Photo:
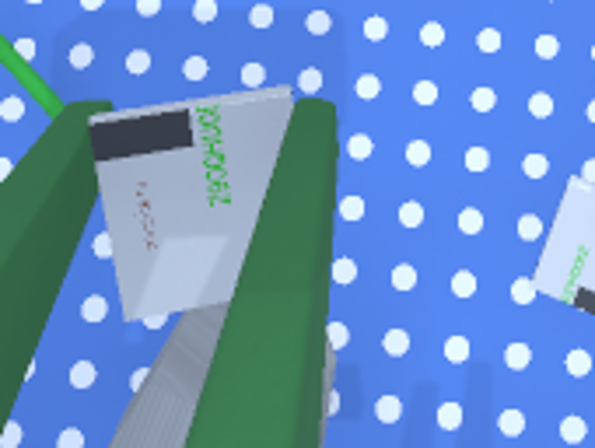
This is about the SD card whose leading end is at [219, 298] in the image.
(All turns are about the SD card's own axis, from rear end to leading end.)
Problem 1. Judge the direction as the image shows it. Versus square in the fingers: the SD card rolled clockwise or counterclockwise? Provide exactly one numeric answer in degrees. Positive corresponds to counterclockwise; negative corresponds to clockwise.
+14
